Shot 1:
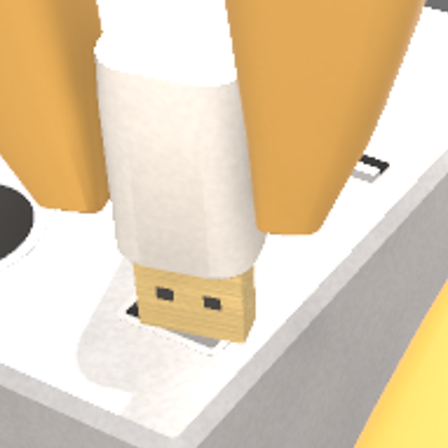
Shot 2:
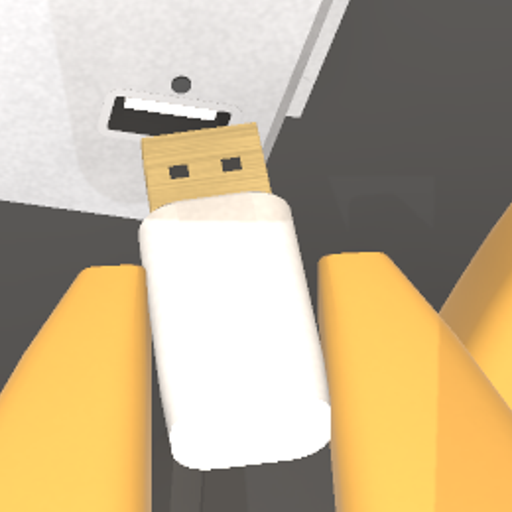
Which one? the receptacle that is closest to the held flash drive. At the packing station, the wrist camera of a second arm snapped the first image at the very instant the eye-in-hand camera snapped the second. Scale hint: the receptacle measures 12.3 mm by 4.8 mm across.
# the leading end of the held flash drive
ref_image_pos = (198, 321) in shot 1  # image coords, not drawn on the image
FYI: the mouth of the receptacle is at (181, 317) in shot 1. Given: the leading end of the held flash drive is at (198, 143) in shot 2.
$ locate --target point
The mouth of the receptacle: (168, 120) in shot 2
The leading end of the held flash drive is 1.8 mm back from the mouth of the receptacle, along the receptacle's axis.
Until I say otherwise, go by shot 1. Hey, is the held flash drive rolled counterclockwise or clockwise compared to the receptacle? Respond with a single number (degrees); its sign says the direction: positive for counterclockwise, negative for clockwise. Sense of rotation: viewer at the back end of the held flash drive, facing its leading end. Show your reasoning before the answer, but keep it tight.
Across its leading end, its midline runs from (146, 310) to (250, 331)
Matched to the receptacle, that would run from (154, 300) to (243, 342)
So it's rolled about 17° counterclockwise
Answer: 17
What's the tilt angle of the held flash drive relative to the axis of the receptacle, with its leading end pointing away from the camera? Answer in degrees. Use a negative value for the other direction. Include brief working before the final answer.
Leading end at (198, 321)
30 mm back along its center line: (181, 105)
If it were straight, that would be at (159, 96)
The difference has a component of 10.8 px closer to the camera
At about 5.87 px/mm, that's 10.8 / 5.87 = 1.8 mm
Its back end leans asin(1.8 / 30) = 3° that way, so its leading end points farther from the camera
Answer: 3
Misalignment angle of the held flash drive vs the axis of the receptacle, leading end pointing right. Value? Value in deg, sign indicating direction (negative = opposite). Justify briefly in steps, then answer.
Leading end at (198, 321)
30 mm back along its center line: (181, 105)
If it were straight, that would be at (159, 96)
The difference has a component of 20.1 px right
At about 10.52 px/mm, that's 20.1 / 10.52 = 1.9 mm
Its back end leans asin(1.9 / 30) = 4° that way, so its leading end points left
Answer: -4
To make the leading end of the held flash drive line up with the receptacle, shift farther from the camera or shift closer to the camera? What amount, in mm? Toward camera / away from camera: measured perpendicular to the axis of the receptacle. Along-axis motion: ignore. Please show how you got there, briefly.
Shot 1: leading end at (198, 321), receptacle at (181, 317)
Shot 2: leading end at (198, 143), receptacle at (168, 120)
Let g be the gap along the axis, d the offset away from shot 1's camera, and s the offset to the right in shot 1
s ≈ 1.8 mm
In shot 1 it looks -0.7 mm out along the axis: 0.74 g + 0.67 d = -0.7
In shot 2 it looks 2.5 mm out along the axis: 0.68 g - 0.65 d - 0.34 s = 2.5
Solving: g = 1.7 mm, d = -3.0 mm
Answer: farther, 3.0 mm
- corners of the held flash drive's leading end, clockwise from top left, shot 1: (153, 296), (257, 317), (244, 346), (138, 324)
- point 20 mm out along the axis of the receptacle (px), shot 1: (155, 177)
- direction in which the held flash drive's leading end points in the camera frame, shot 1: [-0.08, 0.72, 0.69]
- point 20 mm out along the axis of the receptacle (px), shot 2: (175, 264)
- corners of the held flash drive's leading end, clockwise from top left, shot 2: (139, 136), (256, 120), (257, 150), (142, 166)
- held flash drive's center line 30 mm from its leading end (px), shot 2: (240, 373)
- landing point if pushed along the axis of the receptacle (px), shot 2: (198, 131)
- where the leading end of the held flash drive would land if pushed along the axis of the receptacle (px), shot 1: (200, 332)
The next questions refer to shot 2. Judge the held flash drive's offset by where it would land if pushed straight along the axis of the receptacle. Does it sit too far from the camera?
Yes.
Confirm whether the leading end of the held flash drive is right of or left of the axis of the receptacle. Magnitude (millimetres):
right, 3.0 mm
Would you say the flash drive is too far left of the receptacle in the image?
No
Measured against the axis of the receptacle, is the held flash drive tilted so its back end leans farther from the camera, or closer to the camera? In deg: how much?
farther, 1°
